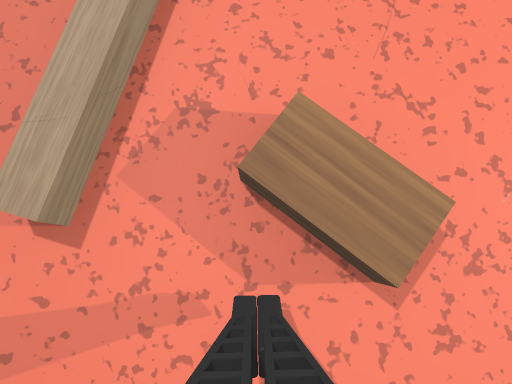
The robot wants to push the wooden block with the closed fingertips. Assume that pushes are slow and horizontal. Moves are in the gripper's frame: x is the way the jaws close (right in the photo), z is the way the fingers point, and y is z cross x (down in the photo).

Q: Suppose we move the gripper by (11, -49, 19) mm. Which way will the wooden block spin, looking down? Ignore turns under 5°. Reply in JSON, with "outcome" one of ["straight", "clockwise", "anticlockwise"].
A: {"outcome": "clockwise"}

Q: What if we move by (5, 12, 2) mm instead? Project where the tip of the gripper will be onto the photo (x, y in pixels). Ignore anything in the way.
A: (269, 331)
